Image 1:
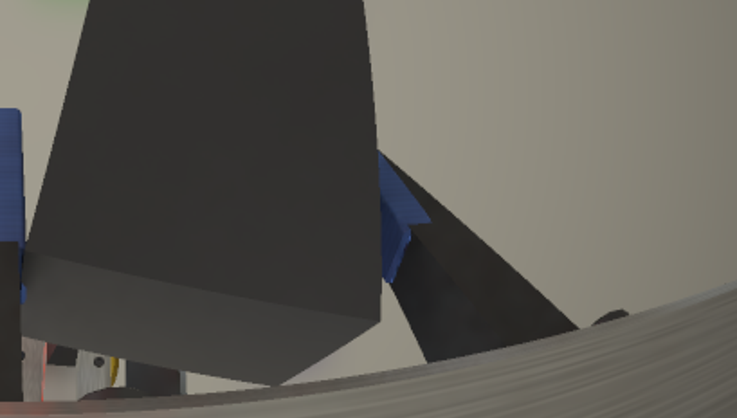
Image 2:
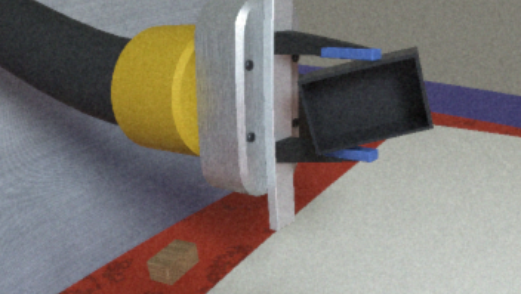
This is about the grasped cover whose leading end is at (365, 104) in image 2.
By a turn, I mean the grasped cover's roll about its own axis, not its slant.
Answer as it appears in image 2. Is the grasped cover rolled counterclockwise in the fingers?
Yes

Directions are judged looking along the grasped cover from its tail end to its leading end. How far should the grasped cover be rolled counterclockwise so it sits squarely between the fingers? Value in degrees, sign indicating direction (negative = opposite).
+15

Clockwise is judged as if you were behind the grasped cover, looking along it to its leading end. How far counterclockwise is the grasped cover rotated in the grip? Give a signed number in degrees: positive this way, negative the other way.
-15

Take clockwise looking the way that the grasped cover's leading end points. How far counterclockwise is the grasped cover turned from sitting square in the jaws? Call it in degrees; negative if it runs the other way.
-15
